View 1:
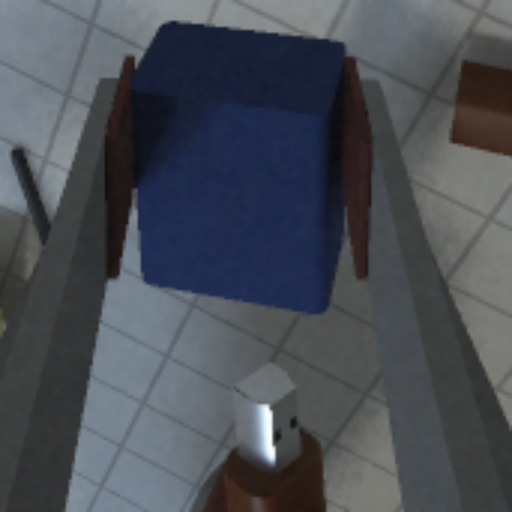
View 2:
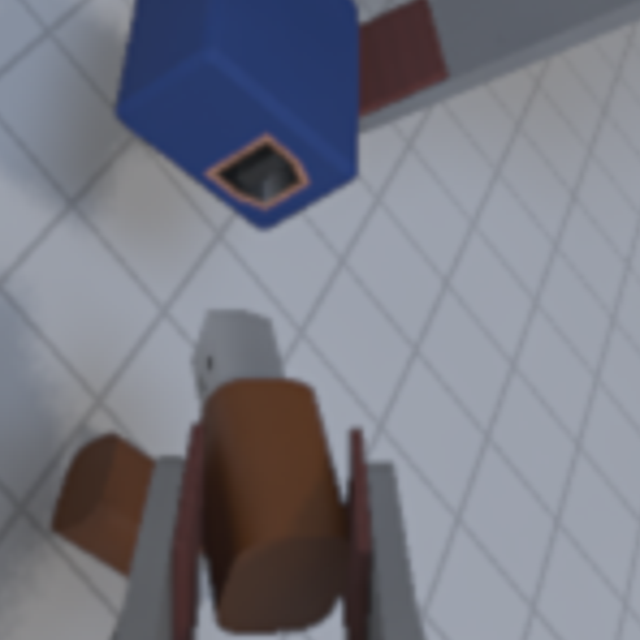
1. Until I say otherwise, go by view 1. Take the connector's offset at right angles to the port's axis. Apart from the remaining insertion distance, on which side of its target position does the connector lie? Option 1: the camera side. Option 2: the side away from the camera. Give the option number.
2
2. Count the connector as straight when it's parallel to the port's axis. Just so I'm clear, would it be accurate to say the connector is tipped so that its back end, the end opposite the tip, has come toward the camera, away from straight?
Yes
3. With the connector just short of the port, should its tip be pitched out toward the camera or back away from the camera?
Out toward the camera
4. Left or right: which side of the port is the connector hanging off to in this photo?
left
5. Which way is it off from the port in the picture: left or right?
Left
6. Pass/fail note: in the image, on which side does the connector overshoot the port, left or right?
Left
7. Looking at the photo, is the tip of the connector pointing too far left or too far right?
It's pointing too far left.
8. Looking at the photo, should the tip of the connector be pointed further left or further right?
It should be pointed further right.
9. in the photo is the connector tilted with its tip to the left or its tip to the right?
left
